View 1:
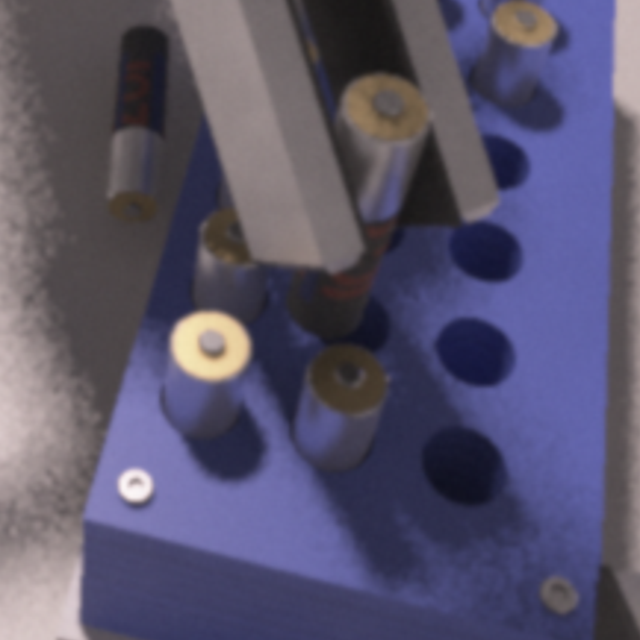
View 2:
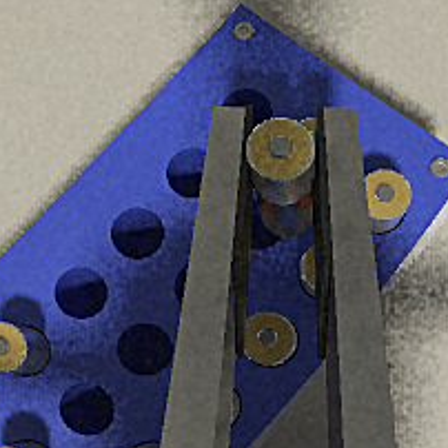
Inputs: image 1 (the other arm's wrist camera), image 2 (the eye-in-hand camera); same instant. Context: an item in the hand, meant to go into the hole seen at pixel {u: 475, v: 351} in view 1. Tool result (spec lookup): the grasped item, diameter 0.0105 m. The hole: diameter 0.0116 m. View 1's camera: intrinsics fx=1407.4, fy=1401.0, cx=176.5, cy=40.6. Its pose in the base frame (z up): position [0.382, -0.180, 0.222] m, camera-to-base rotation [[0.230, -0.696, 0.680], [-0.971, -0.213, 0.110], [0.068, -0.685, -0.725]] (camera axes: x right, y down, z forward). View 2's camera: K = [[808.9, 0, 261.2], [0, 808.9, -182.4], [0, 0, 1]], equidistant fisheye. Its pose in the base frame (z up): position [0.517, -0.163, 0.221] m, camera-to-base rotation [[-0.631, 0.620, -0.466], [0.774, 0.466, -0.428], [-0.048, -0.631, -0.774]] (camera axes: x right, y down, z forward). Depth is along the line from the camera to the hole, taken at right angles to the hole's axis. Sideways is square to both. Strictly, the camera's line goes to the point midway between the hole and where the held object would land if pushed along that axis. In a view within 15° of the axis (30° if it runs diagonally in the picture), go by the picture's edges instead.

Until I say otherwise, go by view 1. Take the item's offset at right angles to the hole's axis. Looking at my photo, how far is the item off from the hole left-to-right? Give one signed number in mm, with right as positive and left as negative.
-22 mm

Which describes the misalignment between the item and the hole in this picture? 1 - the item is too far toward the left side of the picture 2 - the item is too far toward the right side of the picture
1

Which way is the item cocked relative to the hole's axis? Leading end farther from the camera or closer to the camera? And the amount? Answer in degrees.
farther, 1°

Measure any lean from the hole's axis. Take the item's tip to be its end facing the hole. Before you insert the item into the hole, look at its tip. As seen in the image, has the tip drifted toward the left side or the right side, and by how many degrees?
The left side, 2 degrees

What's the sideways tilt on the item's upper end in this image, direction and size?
Right, 2°
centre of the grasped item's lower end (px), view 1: (323, 307)
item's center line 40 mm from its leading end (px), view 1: (380, 128)
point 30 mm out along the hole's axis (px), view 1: (527, 228)
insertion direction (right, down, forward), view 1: [-0.07, 0.69, 0.72]
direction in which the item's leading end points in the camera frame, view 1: [-0.09, 0.67, 0.74]
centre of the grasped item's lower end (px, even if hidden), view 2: (287, 212)
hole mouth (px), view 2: (192, 172)
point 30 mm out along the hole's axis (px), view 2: (172, 133)
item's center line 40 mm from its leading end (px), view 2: (281, 156)
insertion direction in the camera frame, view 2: [0.05, 0.63, 0.77]
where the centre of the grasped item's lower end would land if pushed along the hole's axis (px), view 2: (288, 220)
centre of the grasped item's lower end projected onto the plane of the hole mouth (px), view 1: (314, 341)

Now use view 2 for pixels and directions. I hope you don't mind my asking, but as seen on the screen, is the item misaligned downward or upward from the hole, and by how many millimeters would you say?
Downward, 11 mm

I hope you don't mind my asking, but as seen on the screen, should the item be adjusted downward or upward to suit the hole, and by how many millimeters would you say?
Upward, 11 mm

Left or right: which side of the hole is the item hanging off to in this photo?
right

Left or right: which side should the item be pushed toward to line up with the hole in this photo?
left
